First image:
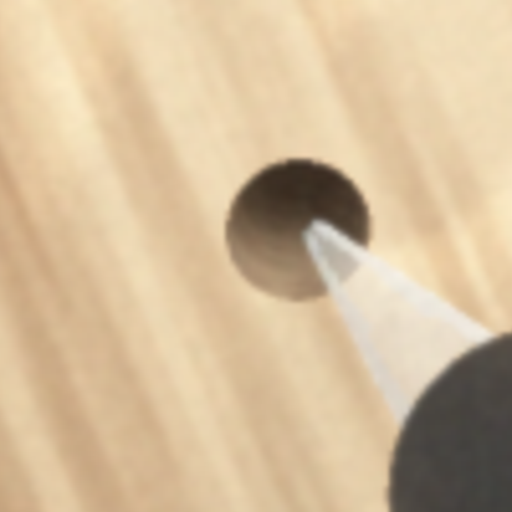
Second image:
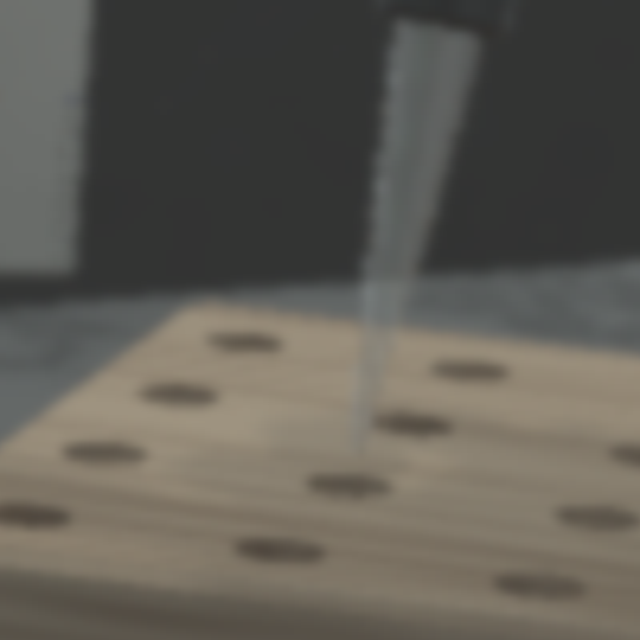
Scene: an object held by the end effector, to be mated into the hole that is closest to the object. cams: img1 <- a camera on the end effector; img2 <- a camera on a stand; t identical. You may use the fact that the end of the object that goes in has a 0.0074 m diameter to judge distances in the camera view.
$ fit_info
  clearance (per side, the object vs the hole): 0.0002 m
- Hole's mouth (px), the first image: (298, 230)
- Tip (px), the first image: (317, 235)
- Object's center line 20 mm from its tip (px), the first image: (416, 346)
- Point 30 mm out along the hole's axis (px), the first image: (268, 436)
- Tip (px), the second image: (355, 451)
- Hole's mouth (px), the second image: (348, 485)
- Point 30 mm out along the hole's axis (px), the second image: (371, 135)
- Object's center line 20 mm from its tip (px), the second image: (401, 218)
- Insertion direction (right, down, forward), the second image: [-0.06, 1.00, 0.02]
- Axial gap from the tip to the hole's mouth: 2.6 mm
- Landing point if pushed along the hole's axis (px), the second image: (353, 481)
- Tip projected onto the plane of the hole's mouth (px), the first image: (319, 221)
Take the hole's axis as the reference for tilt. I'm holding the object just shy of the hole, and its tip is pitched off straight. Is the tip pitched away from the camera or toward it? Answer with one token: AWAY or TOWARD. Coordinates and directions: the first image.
AWAY
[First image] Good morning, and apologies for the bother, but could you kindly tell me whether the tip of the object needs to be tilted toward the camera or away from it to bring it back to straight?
Toward
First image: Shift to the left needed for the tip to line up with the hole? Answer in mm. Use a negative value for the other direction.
+1.1
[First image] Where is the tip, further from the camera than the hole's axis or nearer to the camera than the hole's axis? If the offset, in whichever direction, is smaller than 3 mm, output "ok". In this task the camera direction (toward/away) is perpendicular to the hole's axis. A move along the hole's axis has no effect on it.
ok
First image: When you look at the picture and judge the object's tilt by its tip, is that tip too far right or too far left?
The tip is too far left.
